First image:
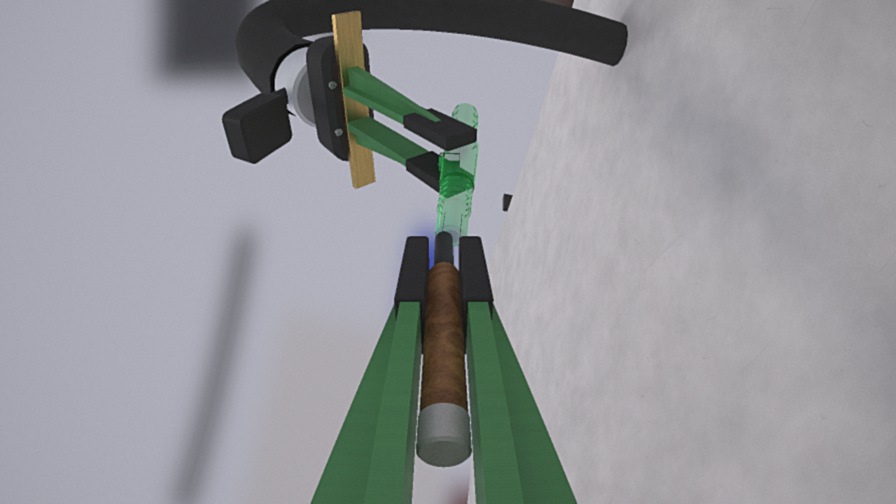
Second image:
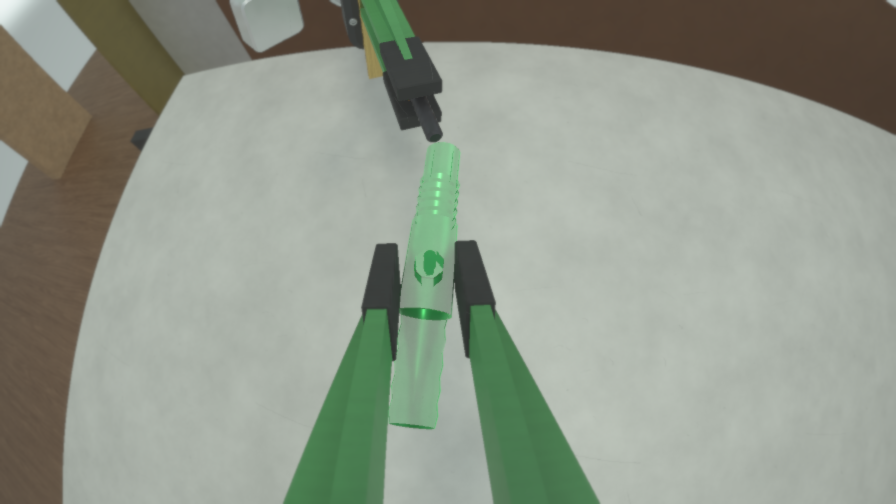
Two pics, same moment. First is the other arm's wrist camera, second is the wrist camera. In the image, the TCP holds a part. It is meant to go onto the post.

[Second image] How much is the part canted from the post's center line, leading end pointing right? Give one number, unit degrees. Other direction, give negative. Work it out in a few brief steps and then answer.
Leading end at x=443, y=151
50 mm back along its center line: x=428, y=281
If it were straight, that would be at x=492, y=269
The difference has a component of 64.8 px left
At about 3.2 px/mm, that's 64.8 / 3.2 = 20.2 mm
Its tail end leans asin(20.2 / 50) = 24° that way, so its leading end points right
Answer: 24

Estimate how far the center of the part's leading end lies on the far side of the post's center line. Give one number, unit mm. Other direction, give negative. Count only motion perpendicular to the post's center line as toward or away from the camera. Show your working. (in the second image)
The second image: leading end at x=443, y=151, post at x=435, y=138
The first image: leading end at x=450, y=236, post at x=443, y=238
Let g be the gap along the axis, d the offset away from the second image's camera, and s the offset to the right in the second image
s ≈ 0.8 mm
In the second image it looks 5.8 mm out along the axis: 0.75 g + 0.66 d = 5.8
In the first image it looks 2.7 mm across the axis (right is positive): 0.96 d - 0.28 s = 2.7
Solving: g = 5.1 mm, d = 3.0 mm
Answer: 3.0
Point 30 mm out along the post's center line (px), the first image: x=443, y=210
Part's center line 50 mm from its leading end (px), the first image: x=459, y=159
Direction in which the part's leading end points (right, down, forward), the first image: [-0.10, 0.76, -0.65]
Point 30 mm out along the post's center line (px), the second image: x=462, y=201
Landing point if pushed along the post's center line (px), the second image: x=439, y=142
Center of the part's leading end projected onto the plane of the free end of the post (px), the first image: x=451, y=242

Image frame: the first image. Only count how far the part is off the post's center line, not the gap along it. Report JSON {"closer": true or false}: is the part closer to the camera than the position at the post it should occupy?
{"closer": false}

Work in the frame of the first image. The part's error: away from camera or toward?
Away from the camera.

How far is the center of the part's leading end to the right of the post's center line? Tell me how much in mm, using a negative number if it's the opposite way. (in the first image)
2.6

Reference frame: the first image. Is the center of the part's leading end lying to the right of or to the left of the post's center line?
Right
